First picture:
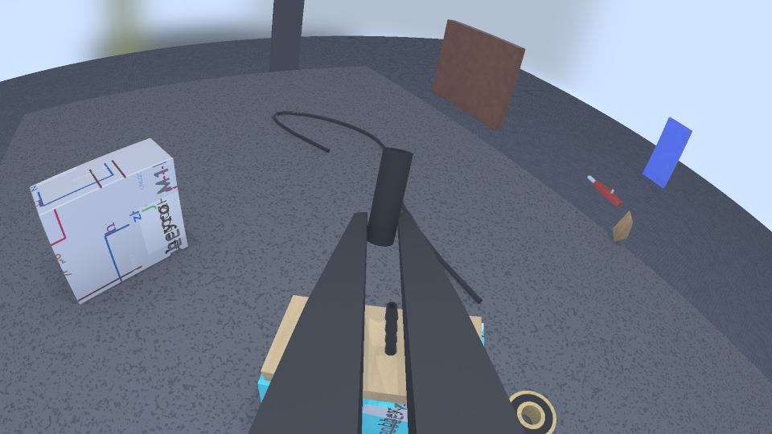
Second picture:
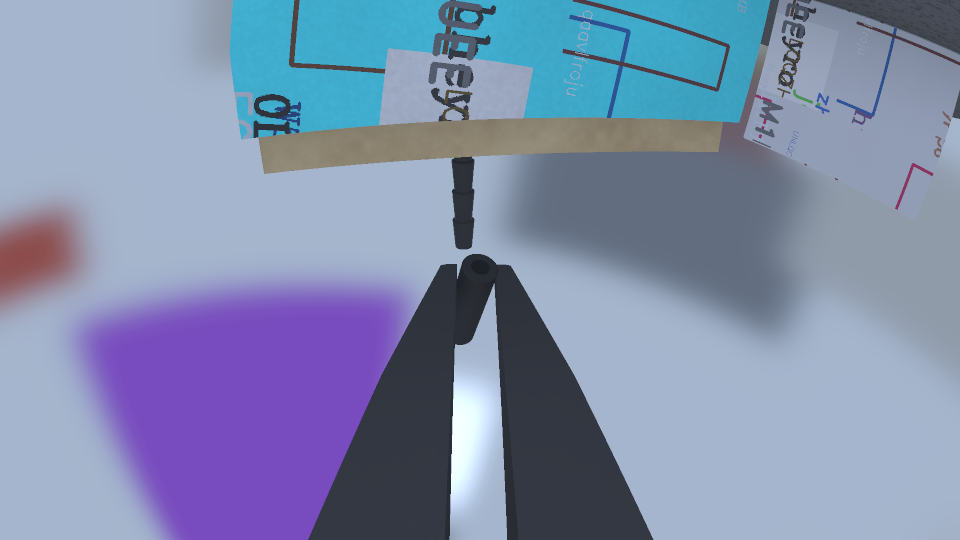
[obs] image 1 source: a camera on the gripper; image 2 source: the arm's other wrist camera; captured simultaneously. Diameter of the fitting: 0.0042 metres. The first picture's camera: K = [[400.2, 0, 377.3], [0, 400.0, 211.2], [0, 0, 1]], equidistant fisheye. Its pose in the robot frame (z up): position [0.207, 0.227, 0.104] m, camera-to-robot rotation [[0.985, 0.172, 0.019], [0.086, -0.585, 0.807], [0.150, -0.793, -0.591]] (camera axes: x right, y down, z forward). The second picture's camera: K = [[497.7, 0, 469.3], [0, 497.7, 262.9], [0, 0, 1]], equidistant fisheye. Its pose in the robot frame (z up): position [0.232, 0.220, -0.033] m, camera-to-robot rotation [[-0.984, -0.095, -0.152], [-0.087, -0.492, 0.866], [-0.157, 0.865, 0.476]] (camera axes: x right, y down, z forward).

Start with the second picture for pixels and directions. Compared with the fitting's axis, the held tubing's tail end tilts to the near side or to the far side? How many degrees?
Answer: 19° to the far side

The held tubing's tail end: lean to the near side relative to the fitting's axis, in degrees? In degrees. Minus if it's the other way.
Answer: -19

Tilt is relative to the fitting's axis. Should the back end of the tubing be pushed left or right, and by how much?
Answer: Right, 12°

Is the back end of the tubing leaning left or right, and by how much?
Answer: Left, 12°

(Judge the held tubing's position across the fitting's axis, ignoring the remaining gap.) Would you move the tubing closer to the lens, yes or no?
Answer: Yes

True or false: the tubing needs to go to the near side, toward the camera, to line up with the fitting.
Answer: True

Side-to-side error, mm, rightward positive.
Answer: 3.6 mm

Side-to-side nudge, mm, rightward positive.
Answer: -3.6 mm

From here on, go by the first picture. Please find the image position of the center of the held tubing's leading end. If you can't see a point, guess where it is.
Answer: (379, 241)

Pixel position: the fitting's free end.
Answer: (391, 305)

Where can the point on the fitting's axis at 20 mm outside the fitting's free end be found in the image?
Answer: (392, 256)

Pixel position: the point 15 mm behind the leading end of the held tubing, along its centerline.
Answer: (389, 194)

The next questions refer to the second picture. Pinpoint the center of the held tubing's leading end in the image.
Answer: (480, 267)

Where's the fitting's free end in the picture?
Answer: (463, 245)

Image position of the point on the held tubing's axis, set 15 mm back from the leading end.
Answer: (467, 303)

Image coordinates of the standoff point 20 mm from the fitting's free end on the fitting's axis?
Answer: (464, 326)

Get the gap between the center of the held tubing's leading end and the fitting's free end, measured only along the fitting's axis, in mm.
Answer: 13.6

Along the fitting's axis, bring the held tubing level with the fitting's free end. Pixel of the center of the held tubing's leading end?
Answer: (480, 214)

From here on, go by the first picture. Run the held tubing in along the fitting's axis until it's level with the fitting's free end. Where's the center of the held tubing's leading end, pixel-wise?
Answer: (379, 272)

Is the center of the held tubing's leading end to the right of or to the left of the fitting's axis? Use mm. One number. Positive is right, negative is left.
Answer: -3.9

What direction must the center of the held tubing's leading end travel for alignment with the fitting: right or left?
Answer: right
